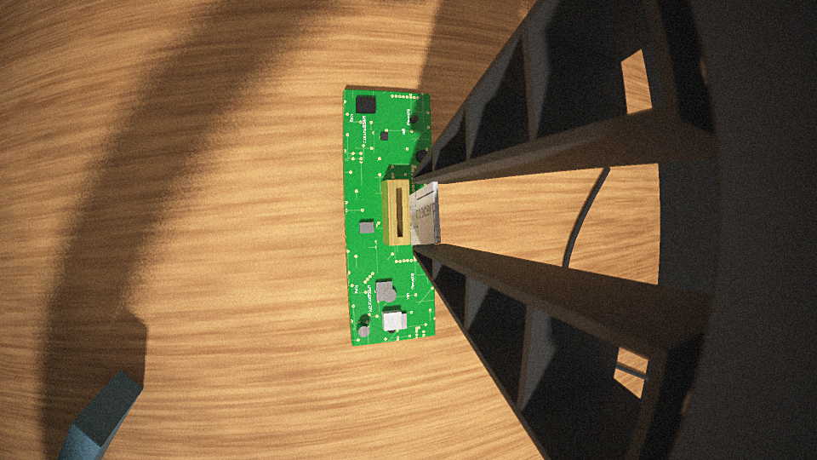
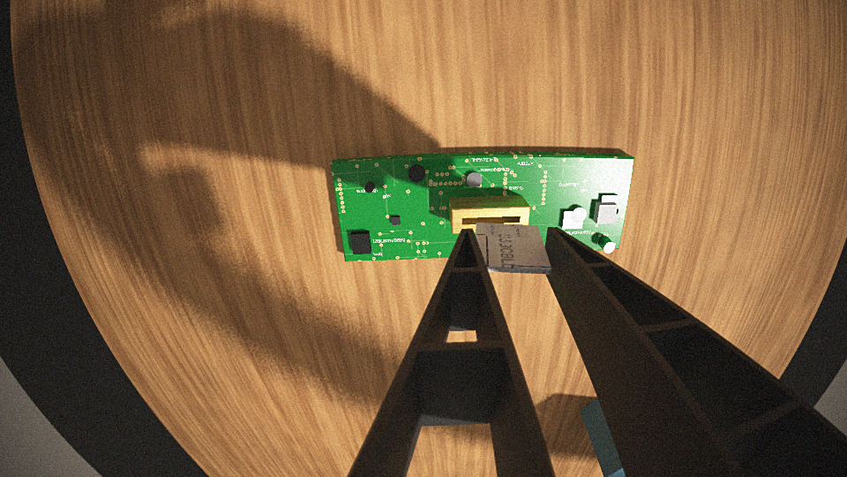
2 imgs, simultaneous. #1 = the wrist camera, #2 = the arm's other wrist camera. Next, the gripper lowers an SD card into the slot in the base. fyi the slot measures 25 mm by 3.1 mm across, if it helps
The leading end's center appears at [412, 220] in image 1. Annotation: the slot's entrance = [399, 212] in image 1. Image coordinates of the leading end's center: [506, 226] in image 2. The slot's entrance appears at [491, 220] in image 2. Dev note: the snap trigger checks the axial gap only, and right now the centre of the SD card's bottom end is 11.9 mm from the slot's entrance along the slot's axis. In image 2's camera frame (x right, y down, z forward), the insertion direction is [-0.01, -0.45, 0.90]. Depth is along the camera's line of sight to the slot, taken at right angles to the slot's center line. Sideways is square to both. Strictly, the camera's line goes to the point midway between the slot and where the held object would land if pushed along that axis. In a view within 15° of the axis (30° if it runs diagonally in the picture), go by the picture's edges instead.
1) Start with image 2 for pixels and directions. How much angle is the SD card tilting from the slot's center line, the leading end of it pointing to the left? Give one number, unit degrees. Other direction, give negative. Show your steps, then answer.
Leading end at [506, 226]
30 mm back along its center line: [513, 266]
If it were straight, that would be at [526, 265]
The difference has a component of 12.6 px to the left
At about 3.17 px/mm, that's 12.6 / 3.17 = 4.0 mm
Its back end leans asin(4.0 / 30) = 8° that way, so its leading end points to the right
Final answer: -8
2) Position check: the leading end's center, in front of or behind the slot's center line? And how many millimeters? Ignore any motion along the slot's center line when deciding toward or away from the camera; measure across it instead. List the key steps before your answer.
Image 2: leading end at [506, 226], slot at [491, 220]
Image 1: leading end at [412, 220], slot at [399, 212]
Let g be the gap along the axis, d the offset away from image 2's camera, and s the offset to the right in image 2
s ≈ 4.6 mm
In image 2 it looks 4.4 mm out along the axis: 0.44 g + 0.9 d - 0.03 s = 4.4
In image 1 it looks 6.2 mm out along the axis: 0.28 g - 0.83 d + 0.48 s = 6.2
Solving: g = 11.9 mm, d = -0.8 mm
Final answer: In front, 0.8 mm
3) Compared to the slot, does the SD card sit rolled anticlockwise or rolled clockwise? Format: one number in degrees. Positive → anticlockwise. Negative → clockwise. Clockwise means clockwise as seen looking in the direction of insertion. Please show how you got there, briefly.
Across its leading end, its midline runs from [475, 224] to [537, 227]
Matched to the slot, that would run from [475, 225] to [537, 226]
So it's rolled about 1° clockwise
Final answer: -1
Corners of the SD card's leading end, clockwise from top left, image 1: [408, 195], [413, 195], [415, 246], [411, 246]
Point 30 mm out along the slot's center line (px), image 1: [419, 213]
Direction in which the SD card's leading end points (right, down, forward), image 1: [-0.29, 0.08, 0.95]
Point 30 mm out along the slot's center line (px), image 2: [506, 255]
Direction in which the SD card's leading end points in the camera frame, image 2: [0.14, -0.46, 0.88]
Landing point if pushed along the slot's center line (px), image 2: [500, 214]
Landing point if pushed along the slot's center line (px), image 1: [404, 219]
